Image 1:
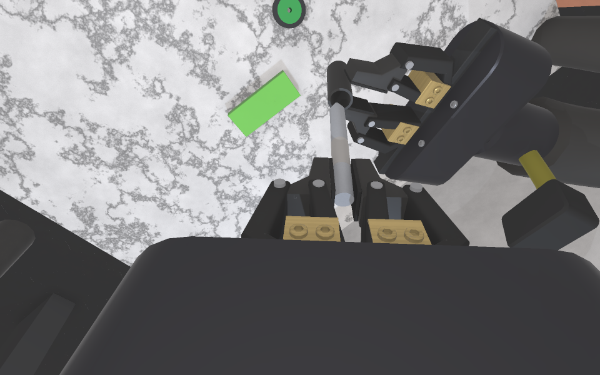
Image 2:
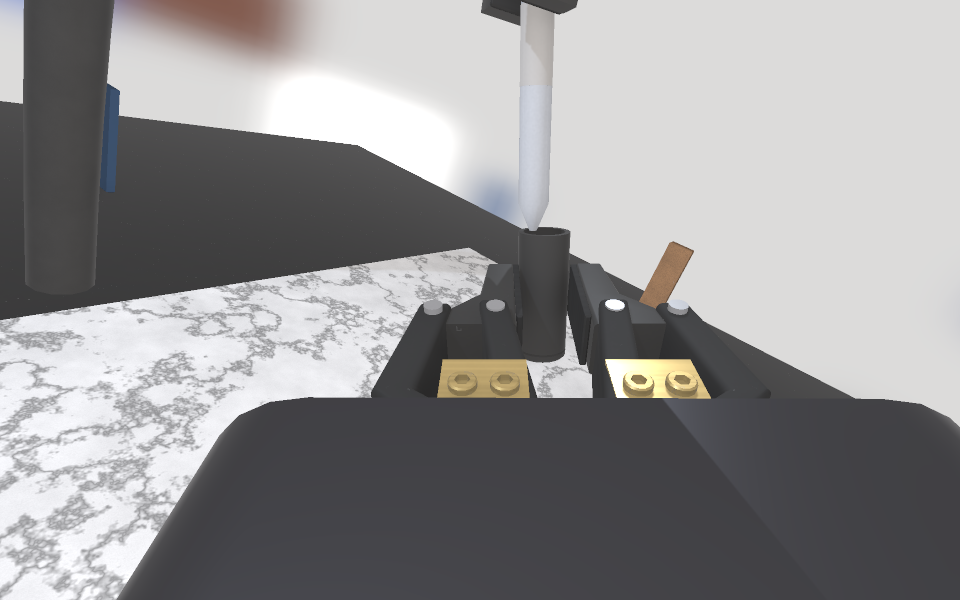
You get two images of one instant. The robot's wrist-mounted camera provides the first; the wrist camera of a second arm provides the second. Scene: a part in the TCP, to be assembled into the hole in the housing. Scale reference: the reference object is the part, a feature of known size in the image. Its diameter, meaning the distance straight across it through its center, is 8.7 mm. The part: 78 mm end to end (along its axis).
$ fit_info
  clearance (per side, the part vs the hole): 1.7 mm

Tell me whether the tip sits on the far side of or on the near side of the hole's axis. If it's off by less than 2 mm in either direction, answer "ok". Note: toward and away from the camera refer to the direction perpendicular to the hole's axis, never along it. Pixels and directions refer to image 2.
ok
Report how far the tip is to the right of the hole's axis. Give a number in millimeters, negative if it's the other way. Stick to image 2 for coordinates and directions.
-3.3
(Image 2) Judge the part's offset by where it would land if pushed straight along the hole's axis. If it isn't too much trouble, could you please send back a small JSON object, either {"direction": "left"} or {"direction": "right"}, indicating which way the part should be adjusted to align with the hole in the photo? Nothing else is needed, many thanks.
{"direction": "right"}
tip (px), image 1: (336, 104)
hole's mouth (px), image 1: (340, 99)
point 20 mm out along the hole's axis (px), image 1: (342, 118)
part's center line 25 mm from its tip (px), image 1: (338, 127)
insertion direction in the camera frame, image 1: [0.04, -0.70, 0.71]
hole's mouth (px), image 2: (544, 231)
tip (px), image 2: (532, 230)
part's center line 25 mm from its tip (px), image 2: (534, 140)
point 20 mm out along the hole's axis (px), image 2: (546, 159)
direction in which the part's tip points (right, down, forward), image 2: [0.01, 0.95, 0.30]
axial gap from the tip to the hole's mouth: 0.2 mm
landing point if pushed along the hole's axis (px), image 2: (532, 230)
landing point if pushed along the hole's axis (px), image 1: (336, 103)
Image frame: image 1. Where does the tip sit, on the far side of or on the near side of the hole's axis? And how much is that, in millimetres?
2.3 mm to the far side
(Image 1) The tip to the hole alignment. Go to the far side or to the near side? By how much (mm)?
2.3 mm to the near side
